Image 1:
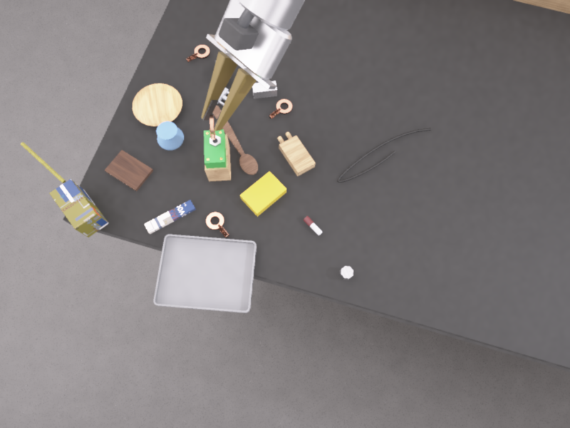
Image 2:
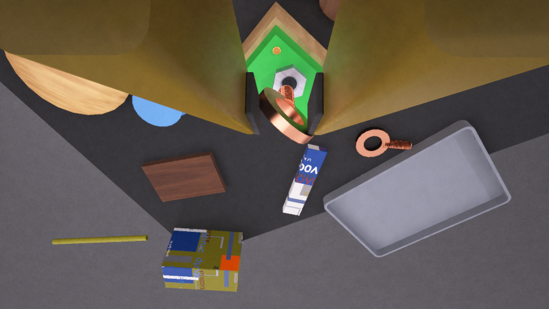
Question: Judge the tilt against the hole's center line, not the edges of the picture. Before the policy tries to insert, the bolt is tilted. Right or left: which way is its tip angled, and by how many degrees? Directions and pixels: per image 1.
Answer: Left, 7 degrees
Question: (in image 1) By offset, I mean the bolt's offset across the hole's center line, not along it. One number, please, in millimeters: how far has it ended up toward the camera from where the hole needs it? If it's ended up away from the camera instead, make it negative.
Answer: -1 mm
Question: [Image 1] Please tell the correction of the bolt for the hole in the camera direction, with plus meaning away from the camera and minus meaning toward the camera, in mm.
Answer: -1 mm
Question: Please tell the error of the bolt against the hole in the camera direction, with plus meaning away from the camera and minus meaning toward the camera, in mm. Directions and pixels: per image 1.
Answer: +1 mm
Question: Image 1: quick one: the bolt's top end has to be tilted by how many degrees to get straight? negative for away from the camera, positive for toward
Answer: +5°
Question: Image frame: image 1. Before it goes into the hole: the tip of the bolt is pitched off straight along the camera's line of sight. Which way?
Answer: Toward the lens
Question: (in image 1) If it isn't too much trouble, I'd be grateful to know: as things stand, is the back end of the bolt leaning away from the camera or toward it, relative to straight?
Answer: Away
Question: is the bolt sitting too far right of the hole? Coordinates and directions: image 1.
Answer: no
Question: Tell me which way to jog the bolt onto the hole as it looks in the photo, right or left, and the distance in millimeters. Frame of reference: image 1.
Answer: Right, 2 millimeters
